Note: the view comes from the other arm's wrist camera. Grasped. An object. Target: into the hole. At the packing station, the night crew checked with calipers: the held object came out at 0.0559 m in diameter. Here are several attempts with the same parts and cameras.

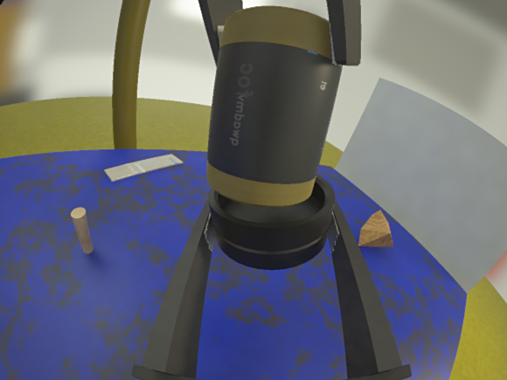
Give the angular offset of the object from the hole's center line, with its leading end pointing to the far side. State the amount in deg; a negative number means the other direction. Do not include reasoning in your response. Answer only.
-3
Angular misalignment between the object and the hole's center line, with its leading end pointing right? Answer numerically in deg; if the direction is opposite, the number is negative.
-10
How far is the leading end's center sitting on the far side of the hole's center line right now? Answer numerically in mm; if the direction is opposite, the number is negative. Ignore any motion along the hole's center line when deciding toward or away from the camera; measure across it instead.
-3.8
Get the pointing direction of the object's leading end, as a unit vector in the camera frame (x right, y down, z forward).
[-0.17, 0.84, 0.51]

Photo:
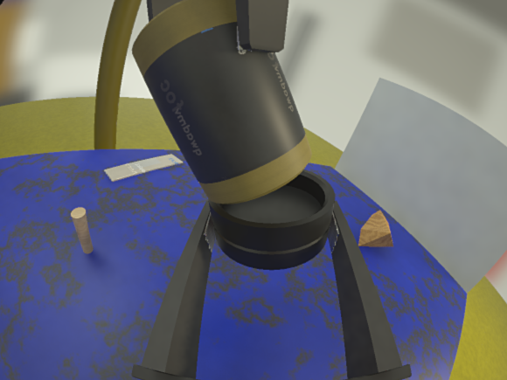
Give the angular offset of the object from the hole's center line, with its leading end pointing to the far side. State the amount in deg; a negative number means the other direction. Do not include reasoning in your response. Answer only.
-1
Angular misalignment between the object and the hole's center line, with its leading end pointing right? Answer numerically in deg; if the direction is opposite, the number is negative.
21
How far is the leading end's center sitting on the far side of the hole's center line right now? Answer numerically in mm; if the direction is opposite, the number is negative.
-7.4
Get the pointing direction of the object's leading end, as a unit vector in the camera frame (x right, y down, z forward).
[0.36, 0.77, 0.53]

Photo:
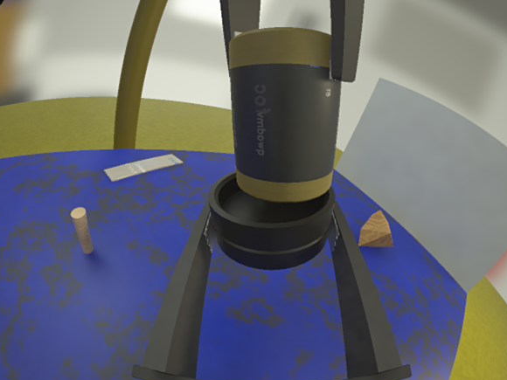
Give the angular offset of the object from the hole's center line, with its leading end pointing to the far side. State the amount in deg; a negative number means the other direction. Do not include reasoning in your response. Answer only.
0
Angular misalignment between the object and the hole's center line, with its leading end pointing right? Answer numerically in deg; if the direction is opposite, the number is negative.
0
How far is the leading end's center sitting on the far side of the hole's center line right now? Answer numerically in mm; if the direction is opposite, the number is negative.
10.0
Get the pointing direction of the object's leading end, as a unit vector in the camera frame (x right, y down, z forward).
[0.00, 0.82, 0.57]
